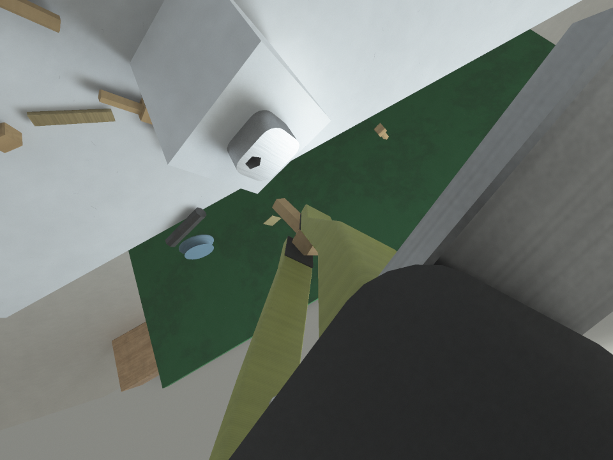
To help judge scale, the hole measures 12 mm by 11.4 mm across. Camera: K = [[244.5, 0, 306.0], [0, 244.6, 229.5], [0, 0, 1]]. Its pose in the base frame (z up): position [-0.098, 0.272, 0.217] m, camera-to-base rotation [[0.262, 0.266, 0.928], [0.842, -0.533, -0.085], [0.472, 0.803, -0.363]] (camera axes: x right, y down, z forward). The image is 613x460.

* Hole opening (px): (253, 162)
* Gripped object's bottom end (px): (279, 204)
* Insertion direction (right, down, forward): [-0.47, -0.80, 0.36]
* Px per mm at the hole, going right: 1.4
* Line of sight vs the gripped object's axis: 47°
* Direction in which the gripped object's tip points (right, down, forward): [-0.58, -0.58, 0.57]
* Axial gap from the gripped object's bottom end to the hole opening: 38 mm
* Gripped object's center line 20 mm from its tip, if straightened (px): (293, 229)
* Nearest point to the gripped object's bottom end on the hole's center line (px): (277, 204)
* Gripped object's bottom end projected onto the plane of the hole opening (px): (255, 162)
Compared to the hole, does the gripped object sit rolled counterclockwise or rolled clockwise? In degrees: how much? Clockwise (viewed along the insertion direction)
Counterclockwise, 8°
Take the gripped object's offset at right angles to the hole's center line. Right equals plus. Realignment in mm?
-1 mm
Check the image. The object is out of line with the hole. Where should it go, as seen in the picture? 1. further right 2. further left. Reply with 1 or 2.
2
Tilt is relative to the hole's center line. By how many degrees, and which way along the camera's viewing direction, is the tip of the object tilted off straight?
15° away from the camera
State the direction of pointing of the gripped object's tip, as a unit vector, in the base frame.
[0.22, -0.23, -0.95]
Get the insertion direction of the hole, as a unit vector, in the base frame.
[0.00, 0.00, -1.00]
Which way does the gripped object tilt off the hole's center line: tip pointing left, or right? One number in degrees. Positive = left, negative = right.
11
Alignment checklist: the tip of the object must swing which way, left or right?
right
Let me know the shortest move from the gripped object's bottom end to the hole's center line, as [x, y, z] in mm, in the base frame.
[-1.4, -1.0, 0.0]
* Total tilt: 19°
